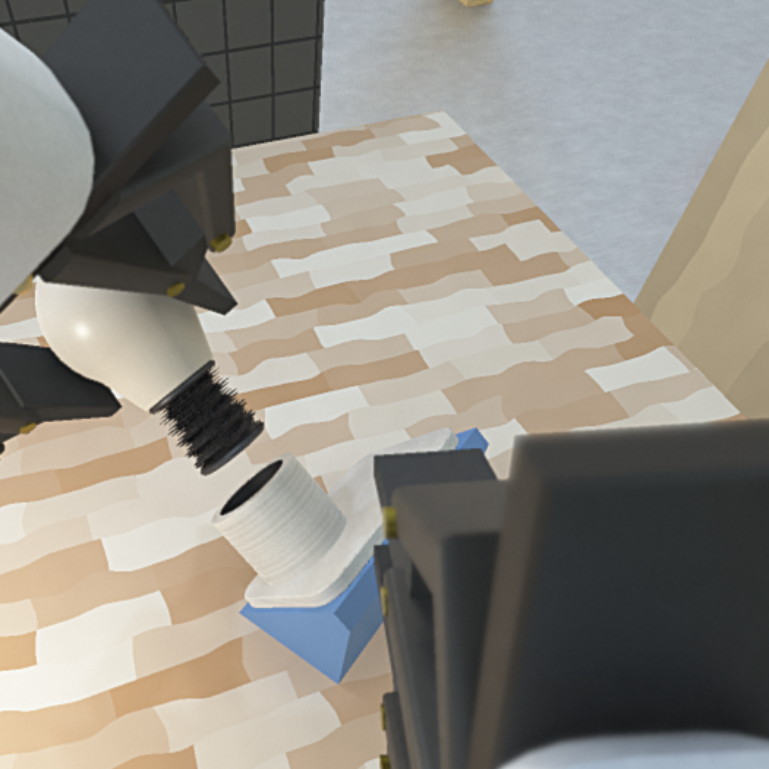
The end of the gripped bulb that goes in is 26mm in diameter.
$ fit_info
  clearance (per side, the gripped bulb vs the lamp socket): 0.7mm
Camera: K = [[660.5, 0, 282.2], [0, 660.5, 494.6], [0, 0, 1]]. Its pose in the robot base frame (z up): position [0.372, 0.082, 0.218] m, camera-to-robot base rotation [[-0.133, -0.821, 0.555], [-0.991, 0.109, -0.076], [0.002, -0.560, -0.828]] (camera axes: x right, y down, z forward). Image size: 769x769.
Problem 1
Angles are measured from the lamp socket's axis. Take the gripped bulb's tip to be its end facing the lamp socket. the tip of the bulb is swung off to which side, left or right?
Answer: left
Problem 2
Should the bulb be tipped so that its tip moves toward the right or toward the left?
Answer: Its tip should move toward the right.
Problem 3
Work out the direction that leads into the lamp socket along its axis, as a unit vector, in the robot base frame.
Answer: [-0.57, -0.57, -0.60]
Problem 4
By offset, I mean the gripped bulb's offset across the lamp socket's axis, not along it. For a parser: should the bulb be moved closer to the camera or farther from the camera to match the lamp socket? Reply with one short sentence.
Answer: It should be moved farther from the camera.
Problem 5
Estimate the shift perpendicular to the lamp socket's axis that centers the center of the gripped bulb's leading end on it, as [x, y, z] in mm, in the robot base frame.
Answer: [5.6, 3.6, -8.8]
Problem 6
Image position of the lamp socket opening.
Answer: [251, 487]
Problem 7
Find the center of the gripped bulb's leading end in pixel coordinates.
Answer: [234, 451]
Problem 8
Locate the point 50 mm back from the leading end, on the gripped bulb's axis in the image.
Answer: [126, 318]
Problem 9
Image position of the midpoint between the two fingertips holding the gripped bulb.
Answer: [152, 334]
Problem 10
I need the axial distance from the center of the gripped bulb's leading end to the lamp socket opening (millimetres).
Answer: 13.9 mm
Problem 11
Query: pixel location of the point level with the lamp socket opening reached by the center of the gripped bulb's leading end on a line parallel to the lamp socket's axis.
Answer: [263, 484]
